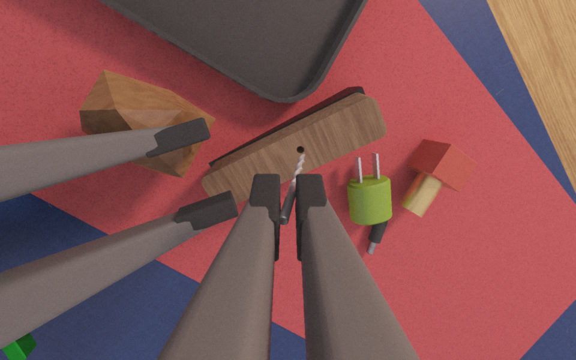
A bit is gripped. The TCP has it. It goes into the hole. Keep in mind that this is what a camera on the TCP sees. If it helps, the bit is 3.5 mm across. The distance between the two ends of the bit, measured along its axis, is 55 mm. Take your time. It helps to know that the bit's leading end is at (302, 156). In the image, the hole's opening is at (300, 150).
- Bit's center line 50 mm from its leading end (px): (285, 212)
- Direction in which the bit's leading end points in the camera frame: [0.16, -0.44, 0.88]
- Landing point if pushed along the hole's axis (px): (301, 150)
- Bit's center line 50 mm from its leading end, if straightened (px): (310, 202)
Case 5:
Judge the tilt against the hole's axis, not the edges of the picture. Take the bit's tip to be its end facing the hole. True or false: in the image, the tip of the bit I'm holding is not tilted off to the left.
True
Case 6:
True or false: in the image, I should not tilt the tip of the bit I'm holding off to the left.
False
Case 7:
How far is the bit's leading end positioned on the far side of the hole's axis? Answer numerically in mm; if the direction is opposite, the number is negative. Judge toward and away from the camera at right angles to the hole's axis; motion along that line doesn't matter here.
0.2
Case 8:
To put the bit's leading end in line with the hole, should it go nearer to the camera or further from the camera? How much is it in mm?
Nearer, 0.2 mm
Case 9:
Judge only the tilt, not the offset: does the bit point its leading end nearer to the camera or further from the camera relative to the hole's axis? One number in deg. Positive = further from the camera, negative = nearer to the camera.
-3
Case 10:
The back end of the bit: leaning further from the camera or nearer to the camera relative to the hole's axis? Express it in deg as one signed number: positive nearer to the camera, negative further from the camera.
-3
